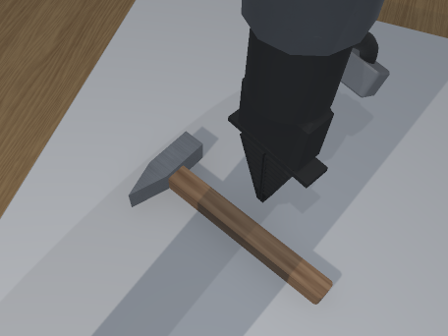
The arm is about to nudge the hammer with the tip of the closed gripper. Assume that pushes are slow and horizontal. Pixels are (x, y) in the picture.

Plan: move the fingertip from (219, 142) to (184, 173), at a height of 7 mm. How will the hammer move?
It slides along with almost no turn.
